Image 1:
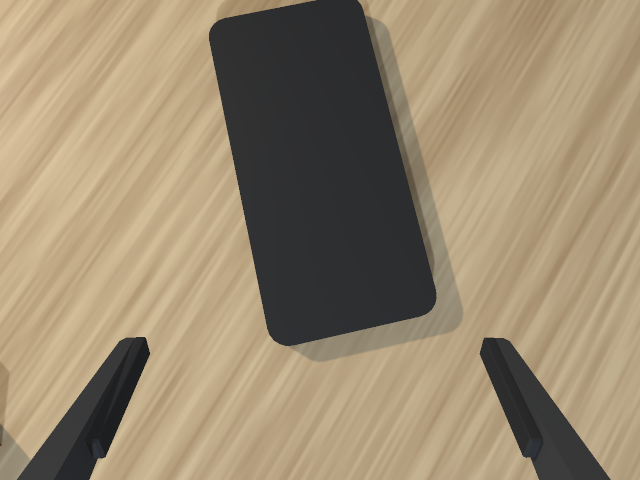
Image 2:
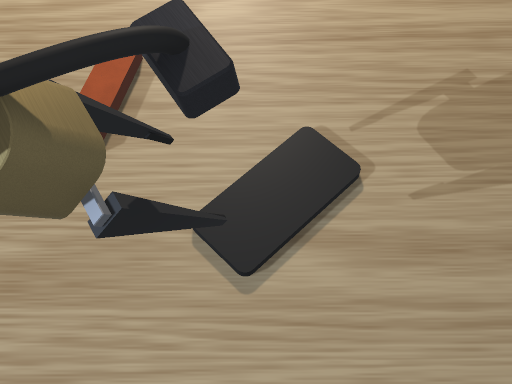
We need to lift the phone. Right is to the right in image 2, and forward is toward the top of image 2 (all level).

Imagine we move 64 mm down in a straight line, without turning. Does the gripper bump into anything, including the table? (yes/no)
no
